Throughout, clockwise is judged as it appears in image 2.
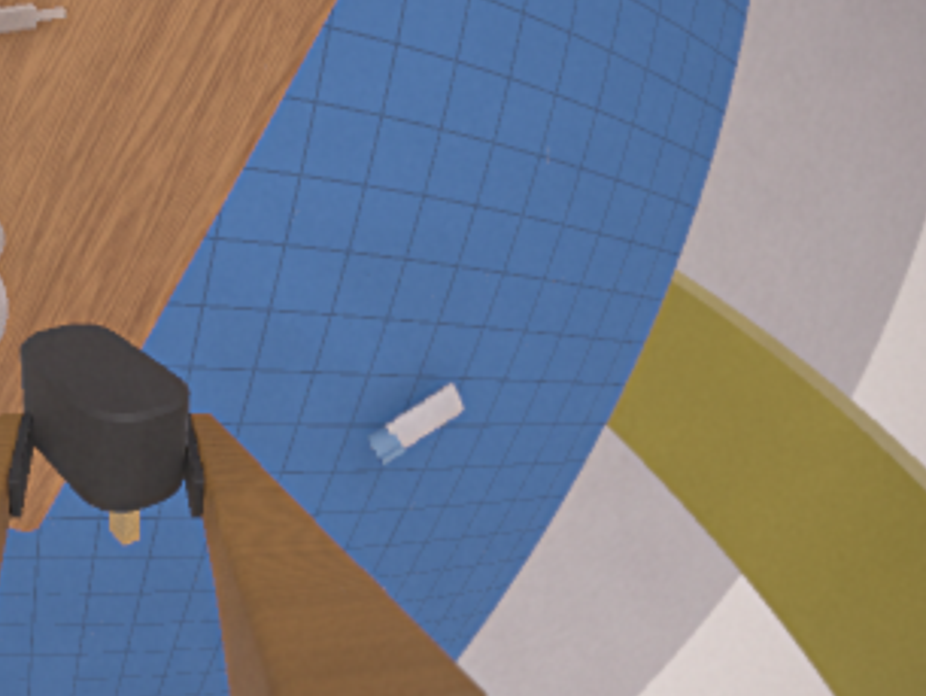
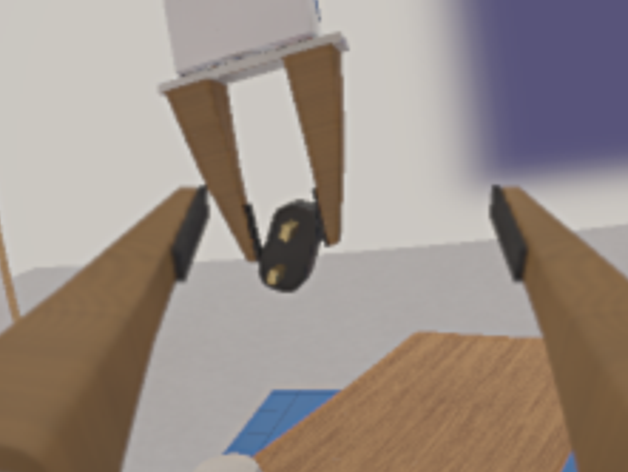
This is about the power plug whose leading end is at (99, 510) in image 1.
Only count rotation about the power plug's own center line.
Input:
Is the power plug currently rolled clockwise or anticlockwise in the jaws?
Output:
Clockwise
